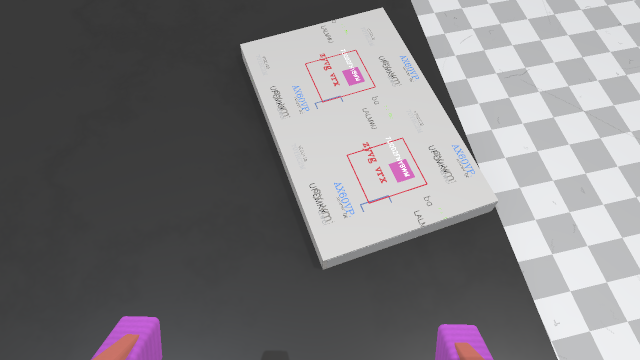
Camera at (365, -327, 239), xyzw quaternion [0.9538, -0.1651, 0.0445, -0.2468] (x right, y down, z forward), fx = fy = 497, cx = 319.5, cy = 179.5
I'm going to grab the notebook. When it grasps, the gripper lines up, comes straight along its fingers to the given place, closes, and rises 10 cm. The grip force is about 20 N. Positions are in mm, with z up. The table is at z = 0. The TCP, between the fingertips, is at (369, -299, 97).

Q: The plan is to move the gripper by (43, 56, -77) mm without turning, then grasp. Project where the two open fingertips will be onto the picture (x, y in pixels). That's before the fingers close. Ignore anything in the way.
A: (273, 227) and (432, 231)

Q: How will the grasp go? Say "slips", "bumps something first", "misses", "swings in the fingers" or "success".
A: misses
